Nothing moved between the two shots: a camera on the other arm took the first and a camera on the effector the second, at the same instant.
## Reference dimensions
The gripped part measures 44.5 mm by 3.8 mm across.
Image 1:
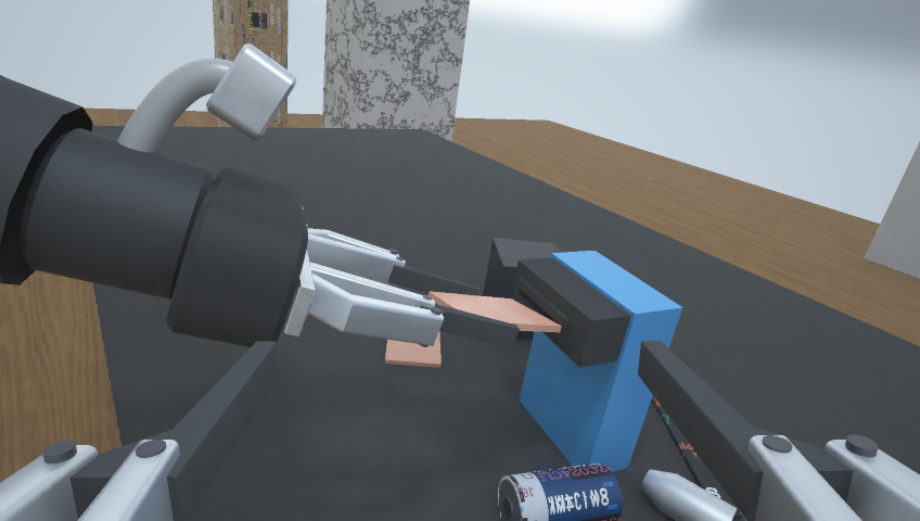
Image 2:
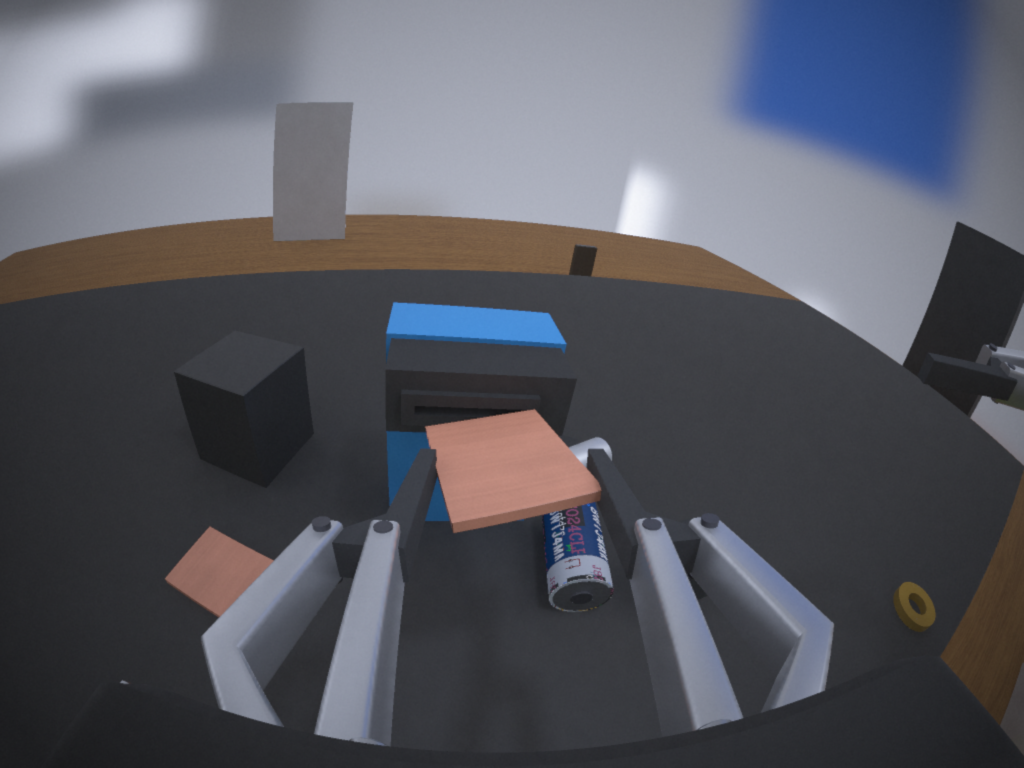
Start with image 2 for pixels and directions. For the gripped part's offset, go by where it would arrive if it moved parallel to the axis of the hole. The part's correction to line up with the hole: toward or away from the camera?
Toward

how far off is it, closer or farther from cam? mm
farther, 2 mm

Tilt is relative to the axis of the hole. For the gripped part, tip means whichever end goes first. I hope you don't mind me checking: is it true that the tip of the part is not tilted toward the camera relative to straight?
Yes

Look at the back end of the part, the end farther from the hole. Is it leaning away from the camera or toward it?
Toward it

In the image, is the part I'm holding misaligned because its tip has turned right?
No

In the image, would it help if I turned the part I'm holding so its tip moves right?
Yes

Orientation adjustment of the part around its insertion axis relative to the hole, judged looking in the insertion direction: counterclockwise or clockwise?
clockwise

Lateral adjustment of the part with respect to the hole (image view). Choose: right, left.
Left

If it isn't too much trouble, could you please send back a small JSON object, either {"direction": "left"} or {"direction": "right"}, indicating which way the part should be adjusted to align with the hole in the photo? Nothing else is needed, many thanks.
{"direction": "left"}
